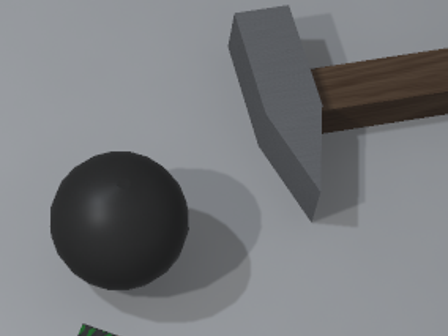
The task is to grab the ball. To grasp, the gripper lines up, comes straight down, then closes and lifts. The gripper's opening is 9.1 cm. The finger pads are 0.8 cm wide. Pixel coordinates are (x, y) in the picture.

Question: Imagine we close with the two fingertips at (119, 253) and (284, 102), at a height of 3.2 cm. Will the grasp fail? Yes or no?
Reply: Yes
